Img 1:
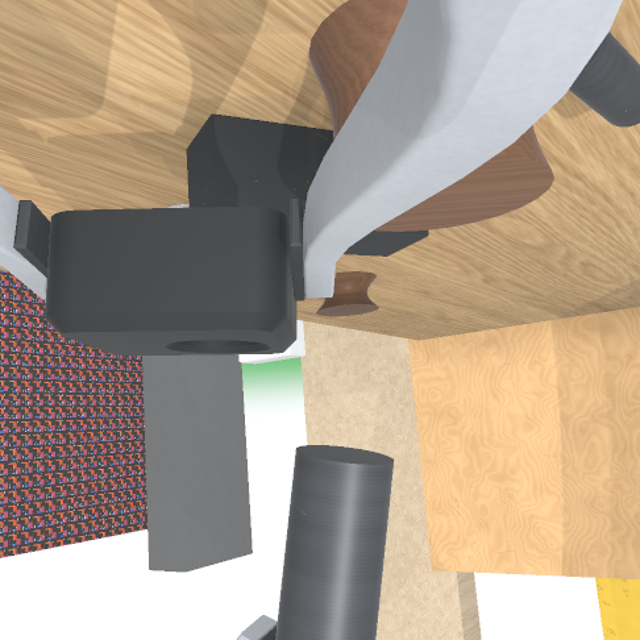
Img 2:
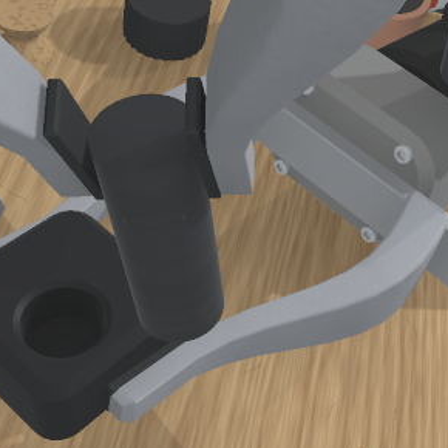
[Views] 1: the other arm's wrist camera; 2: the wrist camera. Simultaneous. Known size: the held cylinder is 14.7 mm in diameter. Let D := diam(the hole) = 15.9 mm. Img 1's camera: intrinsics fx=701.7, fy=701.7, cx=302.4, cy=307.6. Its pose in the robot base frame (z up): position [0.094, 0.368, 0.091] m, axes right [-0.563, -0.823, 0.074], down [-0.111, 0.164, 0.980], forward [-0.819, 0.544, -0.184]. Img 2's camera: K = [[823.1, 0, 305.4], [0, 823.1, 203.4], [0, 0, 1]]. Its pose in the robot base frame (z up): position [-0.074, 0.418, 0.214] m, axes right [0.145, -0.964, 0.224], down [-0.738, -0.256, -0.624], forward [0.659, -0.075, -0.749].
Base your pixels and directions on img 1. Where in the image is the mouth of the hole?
(218, 347)
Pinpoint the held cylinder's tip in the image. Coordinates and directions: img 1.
(344, 454)
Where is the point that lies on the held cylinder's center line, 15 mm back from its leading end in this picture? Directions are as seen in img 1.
(334, 555)
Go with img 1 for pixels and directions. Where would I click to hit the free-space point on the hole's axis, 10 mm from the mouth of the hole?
(217, 407)
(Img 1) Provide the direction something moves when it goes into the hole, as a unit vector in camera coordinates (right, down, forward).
[-0.01, -0.98, 0.18]
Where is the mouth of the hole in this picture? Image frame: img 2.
(63, 318)
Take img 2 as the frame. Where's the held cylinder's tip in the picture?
(181, 305)
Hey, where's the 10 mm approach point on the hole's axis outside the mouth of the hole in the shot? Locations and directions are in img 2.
(60, 287)
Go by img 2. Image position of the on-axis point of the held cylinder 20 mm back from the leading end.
(165, 231)
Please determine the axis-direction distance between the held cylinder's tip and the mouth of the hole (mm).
17.5
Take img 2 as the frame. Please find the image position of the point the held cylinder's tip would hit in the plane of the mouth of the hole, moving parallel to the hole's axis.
(175, 358)
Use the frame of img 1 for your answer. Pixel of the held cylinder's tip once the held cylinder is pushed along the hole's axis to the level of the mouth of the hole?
(342, 338)
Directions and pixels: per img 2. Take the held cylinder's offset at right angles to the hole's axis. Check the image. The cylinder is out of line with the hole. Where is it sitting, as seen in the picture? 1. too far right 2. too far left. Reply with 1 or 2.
1
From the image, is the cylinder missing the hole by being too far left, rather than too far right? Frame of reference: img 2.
No
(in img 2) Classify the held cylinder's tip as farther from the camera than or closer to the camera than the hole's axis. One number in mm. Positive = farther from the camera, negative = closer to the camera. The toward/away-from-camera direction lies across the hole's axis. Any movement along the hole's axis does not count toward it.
-9.5
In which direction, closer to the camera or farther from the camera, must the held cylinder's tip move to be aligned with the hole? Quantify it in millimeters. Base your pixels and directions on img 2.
9.5 mm farther
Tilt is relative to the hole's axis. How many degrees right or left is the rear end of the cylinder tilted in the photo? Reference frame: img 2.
10° left.
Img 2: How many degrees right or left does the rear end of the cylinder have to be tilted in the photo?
10° right.
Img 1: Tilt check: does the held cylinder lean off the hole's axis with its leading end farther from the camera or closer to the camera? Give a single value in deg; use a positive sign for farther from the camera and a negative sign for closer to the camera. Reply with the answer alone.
-8
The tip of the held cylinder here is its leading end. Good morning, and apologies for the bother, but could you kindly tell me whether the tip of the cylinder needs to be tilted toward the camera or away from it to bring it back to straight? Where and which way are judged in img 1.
Away
